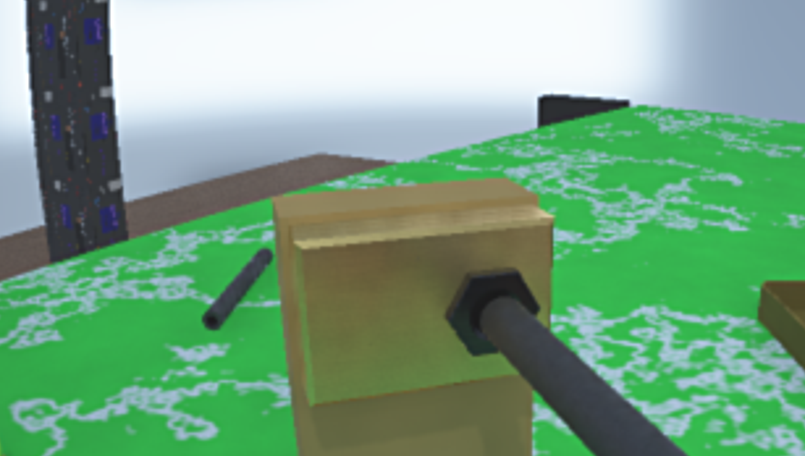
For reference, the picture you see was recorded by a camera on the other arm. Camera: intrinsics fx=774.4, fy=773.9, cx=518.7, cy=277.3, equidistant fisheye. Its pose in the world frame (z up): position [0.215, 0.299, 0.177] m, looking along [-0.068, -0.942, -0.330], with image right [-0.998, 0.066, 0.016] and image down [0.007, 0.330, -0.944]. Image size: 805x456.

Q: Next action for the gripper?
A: Move the held component 0.9 mm down in the image. Then guide it straight in.

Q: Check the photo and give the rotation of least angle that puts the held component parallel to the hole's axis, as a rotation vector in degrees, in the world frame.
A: [0, 0, 0]

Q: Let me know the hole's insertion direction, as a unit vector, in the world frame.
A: [0.31, -0.95, 0.00]

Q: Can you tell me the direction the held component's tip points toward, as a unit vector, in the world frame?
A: [0.31, -0.95, 0.00]
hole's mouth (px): x=496, y=315
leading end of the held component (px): x=502, y=319
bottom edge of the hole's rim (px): x=496, y=336
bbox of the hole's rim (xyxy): [473, 292, 518, 337]
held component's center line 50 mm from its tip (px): x=584, y=400
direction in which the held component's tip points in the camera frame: [-0.37, -0.31, 0.87]
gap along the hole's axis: 5.5 mm
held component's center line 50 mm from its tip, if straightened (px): x=584, y=400
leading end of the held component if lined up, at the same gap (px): x=503, y=322
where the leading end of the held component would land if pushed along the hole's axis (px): x=495, y=312
